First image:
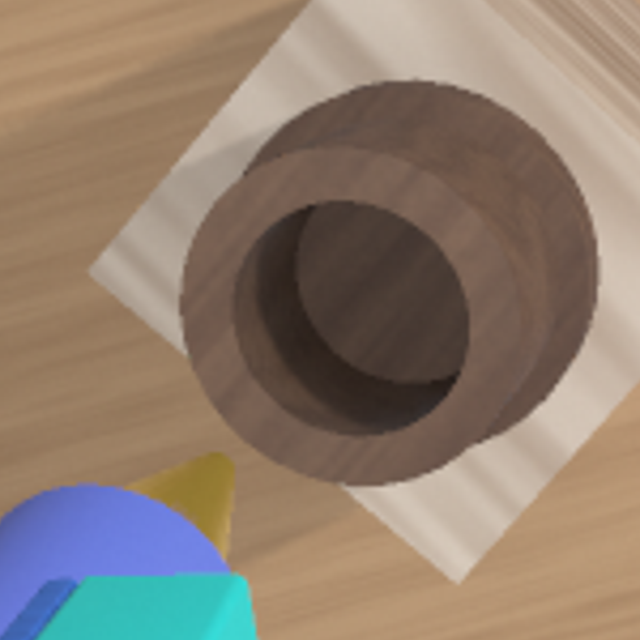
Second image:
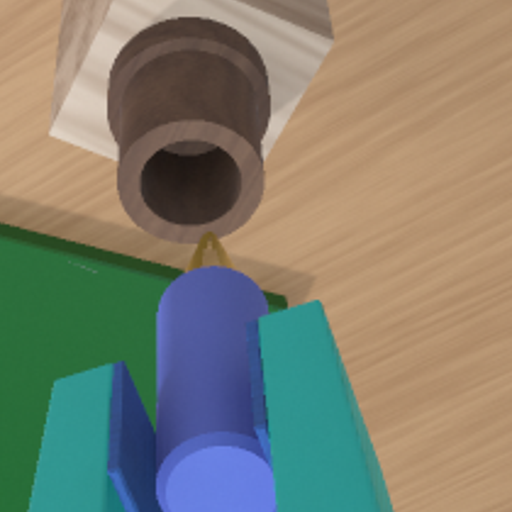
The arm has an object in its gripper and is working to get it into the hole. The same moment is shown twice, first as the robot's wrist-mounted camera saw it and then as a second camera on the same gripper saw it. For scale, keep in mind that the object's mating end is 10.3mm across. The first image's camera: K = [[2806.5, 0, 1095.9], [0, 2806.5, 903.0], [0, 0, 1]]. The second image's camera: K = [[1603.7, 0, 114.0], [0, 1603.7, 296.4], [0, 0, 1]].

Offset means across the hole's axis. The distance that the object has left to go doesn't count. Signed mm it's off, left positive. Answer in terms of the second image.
-2 mm
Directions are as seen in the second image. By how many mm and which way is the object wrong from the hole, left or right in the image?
2 mm right
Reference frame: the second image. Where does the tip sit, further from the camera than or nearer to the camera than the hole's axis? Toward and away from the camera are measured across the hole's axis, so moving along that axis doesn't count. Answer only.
nearer
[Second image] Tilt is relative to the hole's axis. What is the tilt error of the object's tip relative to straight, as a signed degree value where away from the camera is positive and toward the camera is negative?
+8.6°
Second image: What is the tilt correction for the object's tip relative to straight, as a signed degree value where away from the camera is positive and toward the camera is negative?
-8.6°
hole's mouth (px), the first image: (351, 320)
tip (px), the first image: (216, 469)
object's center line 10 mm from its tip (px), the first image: (167, 534)
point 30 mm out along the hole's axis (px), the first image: (244, 409)
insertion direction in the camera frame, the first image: [-0.06, -0.35, 0.93]
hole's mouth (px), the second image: (190, 183)
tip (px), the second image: (209, 238)
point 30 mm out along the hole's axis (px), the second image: (194, 311)
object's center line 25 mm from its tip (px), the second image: (214, 334)
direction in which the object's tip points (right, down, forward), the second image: [0.03, -0.48, 0.88]
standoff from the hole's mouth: 22 mm
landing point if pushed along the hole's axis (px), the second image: (205, 149)
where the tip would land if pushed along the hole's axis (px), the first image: (297, 397)
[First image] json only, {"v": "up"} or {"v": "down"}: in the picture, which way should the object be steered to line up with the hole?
{"v": "up"}
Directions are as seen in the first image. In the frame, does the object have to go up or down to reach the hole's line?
It has to go up in the frame.
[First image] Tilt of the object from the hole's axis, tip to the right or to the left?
right
